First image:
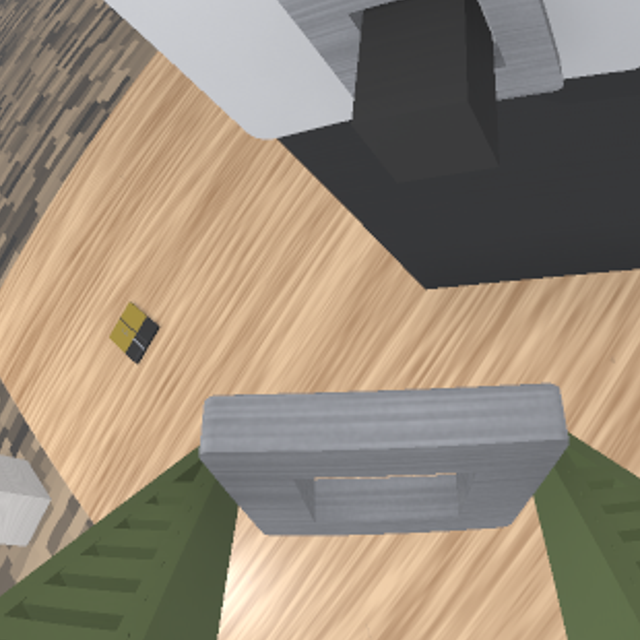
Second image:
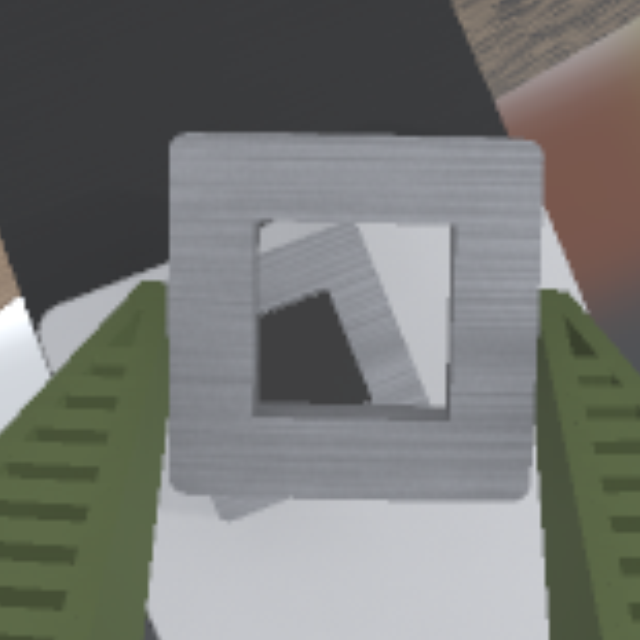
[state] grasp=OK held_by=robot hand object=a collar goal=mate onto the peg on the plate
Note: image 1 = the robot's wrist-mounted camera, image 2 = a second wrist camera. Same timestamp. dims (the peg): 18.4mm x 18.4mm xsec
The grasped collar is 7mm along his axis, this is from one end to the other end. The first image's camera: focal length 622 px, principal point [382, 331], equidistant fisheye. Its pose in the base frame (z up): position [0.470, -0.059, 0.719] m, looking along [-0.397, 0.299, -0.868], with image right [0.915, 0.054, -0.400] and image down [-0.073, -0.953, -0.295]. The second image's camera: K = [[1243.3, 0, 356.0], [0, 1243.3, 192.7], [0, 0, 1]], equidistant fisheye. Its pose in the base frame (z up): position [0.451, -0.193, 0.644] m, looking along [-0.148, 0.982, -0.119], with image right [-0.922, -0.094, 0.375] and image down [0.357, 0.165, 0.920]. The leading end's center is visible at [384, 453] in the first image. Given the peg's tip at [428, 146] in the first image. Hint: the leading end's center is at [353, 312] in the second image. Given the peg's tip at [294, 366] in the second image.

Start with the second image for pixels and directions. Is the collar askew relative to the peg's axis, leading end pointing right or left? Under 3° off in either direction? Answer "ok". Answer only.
right

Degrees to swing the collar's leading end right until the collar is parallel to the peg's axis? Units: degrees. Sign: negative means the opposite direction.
-5.3

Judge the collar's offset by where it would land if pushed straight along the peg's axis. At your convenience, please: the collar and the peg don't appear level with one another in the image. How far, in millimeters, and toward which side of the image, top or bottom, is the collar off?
Toward the top, 5 mm

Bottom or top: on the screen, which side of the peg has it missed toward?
top

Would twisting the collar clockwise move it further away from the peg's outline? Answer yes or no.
Yes

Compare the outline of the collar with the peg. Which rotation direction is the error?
Clockwise

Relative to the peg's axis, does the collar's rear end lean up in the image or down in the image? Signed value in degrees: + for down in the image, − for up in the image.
13.7

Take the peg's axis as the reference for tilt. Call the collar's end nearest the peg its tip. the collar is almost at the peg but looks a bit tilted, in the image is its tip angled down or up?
its tip is angled up.
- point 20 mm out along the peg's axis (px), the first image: [425, 260]
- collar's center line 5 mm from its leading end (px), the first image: [385, 487]
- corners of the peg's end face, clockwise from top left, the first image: [351, 124], [467, 100], [499, 167], [397, 183]
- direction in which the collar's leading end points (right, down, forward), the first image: [-0.03, -0.85, 0.52]
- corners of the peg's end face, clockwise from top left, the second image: [217, 333], [327, 289], [372, 399], [261, 444]
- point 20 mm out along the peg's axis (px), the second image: [301, 362]
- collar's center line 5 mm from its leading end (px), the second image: [353, 319]
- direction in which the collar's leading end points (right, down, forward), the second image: [0.00, -0.07, 1.00]
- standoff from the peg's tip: 0.047 m
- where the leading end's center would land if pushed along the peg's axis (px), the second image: [325, 333]
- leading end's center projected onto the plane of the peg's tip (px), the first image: [399, 162]
